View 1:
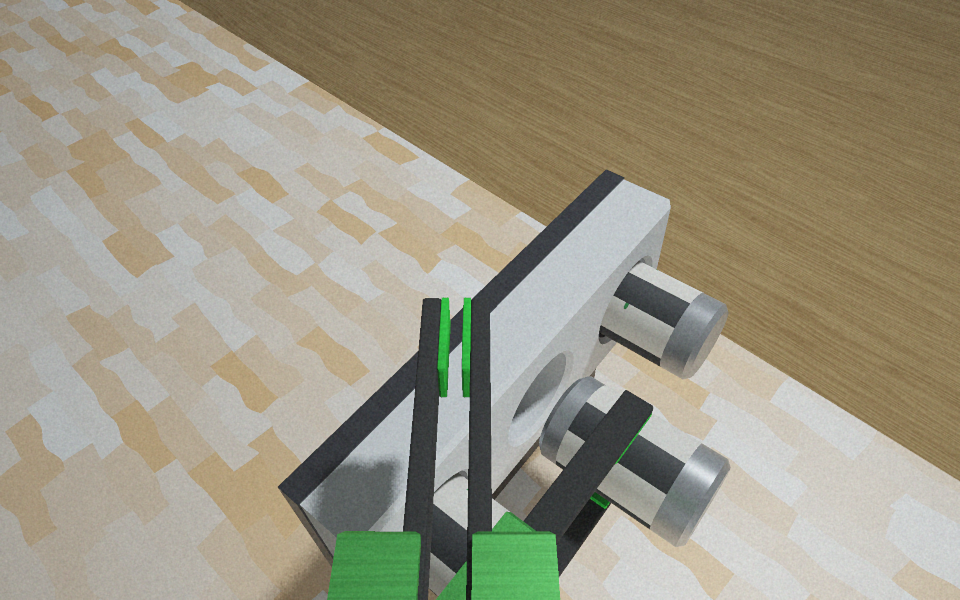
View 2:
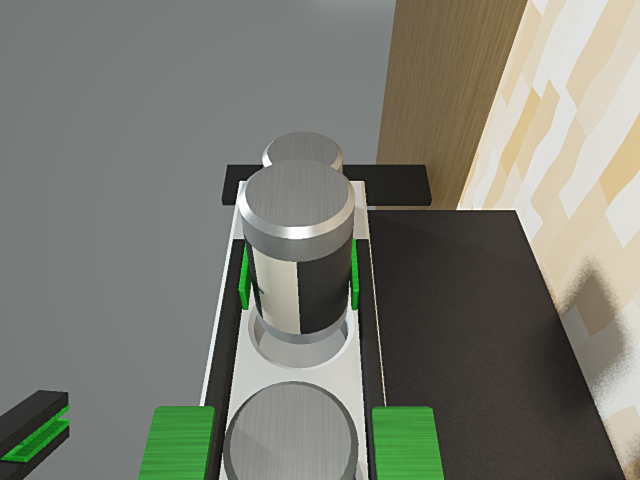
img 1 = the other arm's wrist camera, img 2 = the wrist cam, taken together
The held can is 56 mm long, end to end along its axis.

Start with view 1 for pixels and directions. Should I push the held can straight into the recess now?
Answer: Yes. It's lined up and straight, so guide it straight in.
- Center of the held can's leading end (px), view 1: (563, 413)
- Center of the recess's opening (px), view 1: (542, 398)
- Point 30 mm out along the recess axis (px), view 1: (613, 445)
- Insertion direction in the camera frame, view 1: [-0.78, -0.46, 0.43]
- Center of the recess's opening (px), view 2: (301, 321)
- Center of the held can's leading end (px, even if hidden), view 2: (302, 307)
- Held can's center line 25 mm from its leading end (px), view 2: (300, 263)
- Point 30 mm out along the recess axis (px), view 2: (298, 271)
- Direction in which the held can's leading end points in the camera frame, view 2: [0.00, 0.69, 0.73]
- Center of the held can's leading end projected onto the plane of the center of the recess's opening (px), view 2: (303, 321)
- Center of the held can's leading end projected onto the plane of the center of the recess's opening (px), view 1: (542, 399)

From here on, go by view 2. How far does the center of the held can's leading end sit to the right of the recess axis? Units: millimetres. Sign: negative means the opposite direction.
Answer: +0.6

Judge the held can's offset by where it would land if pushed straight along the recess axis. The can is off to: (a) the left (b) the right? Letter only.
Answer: b
